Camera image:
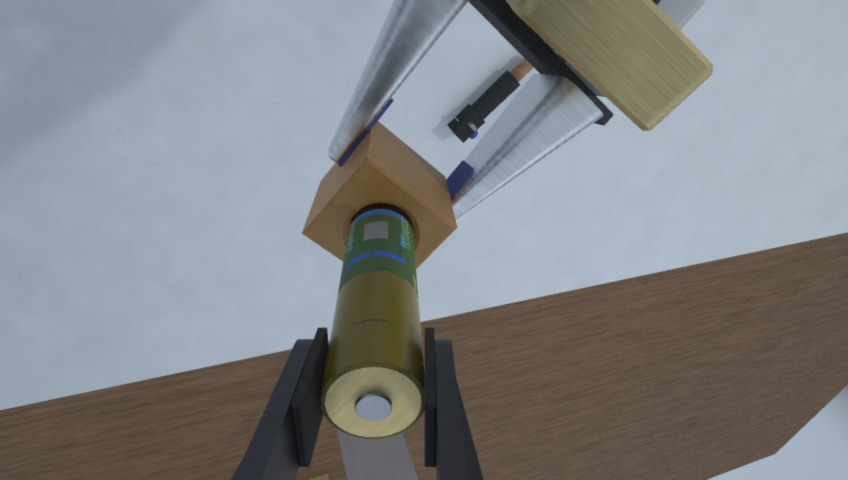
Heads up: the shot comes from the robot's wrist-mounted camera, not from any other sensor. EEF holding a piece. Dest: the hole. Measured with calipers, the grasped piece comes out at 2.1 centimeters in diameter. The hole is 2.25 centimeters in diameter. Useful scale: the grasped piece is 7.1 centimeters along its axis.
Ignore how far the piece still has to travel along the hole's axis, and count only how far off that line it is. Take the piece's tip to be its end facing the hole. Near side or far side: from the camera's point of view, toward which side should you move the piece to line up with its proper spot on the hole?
Far side

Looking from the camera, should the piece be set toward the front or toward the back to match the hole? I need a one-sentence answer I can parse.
It should be set toward the back.

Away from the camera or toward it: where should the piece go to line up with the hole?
Away from it
